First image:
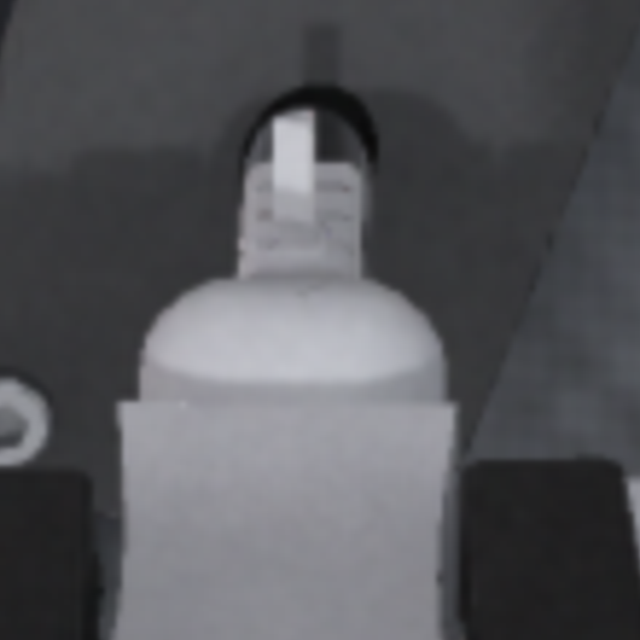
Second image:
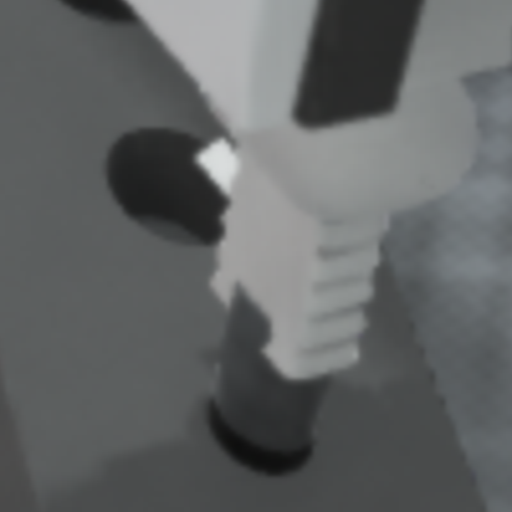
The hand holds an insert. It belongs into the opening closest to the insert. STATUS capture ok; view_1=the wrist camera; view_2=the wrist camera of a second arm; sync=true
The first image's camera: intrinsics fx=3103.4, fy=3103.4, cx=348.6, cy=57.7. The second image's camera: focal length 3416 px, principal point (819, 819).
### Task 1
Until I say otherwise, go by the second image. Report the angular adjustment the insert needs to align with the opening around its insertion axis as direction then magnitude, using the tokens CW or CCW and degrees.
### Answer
CW 18
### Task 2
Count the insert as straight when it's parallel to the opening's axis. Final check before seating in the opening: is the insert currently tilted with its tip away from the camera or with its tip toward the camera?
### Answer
It is tilted with its tip 2° away from the camera.
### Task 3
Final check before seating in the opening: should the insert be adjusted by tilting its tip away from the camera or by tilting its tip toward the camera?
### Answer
It should be adjusted by tilting its tip 2° toward the camera.
